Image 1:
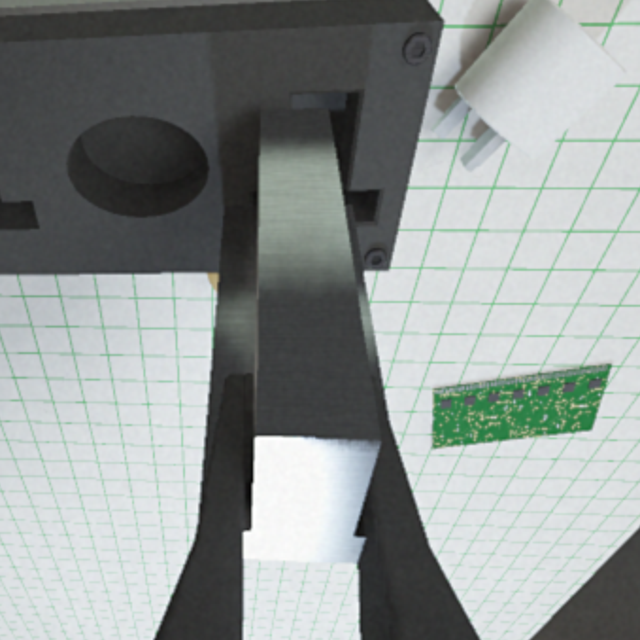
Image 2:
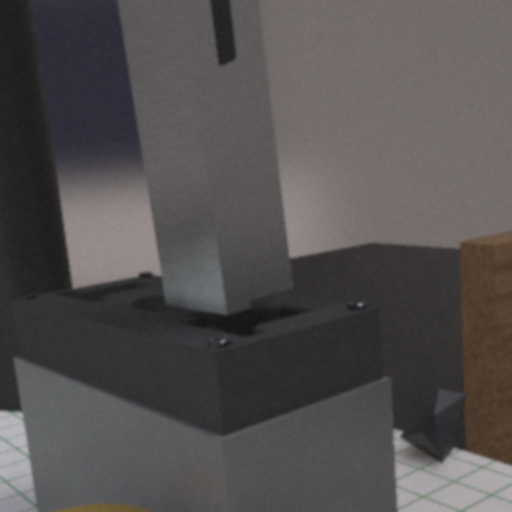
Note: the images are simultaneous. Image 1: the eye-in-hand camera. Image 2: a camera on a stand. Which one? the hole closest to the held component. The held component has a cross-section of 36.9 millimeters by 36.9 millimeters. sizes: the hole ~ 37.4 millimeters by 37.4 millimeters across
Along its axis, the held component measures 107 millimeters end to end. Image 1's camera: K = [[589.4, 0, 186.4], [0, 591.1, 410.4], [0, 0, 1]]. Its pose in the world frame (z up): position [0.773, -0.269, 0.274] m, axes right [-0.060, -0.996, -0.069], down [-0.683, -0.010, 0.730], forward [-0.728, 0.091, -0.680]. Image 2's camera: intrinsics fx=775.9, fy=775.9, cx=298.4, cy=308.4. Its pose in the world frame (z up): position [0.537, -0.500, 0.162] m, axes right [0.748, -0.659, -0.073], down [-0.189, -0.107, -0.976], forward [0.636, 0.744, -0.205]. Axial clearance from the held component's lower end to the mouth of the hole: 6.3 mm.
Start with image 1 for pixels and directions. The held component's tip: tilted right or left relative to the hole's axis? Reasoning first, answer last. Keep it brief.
Tip at (289, 177)
50 mm back along its center line: (295, 288)
If it were straight, that would be at (300, 280)
The difference has a component of 6.6 px left
At about 4.56 px/mm, that's 6.6 / 4.56 = 1.4 mm
Its back end leans asin(1.4 / 50) = 2° that way, so its tip points right
=> right

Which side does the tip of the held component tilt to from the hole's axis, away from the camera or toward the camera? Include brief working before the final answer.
If it were straight, the held component would be seen about 26° from end-on
It's seen about 28° from end-on
Its back end leans 28 - 26 = 2° away from the camera, so its tip points toward the camera
=> toward
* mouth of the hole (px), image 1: (318, 164)
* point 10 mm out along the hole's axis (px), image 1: (322, 181)
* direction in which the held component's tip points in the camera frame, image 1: [0.09, -0.76, 0.65]
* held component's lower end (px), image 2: (238, 297)
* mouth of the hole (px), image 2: (255, 317)
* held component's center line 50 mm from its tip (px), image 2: (218, 154)
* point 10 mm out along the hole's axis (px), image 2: (253, 289)
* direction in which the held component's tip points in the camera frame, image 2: [0.12, 0.97, 0.22]
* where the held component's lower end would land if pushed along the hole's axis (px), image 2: (240, 315)
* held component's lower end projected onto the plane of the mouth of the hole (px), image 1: (288, 166)
